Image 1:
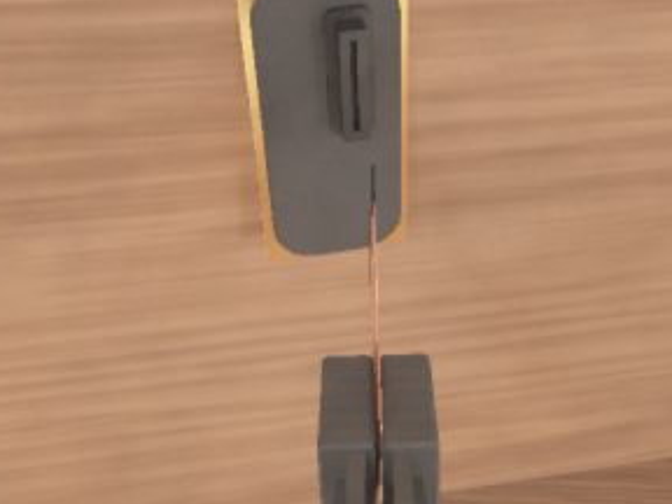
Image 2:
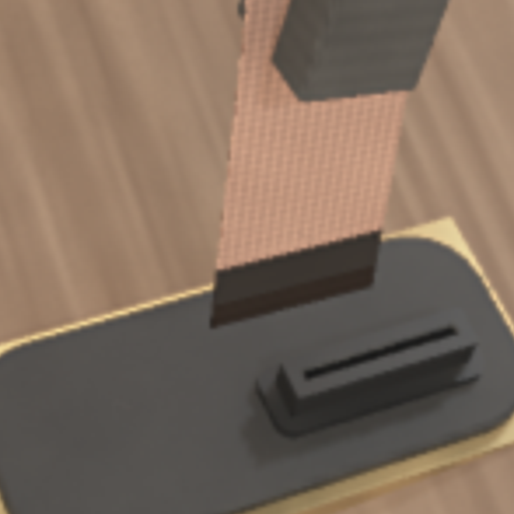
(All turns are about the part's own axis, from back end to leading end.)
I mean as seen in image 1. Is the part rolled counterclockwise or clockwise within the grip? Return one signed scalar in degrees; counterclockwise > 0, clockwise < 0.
-2

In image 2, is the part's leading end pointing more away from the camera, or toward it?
Away
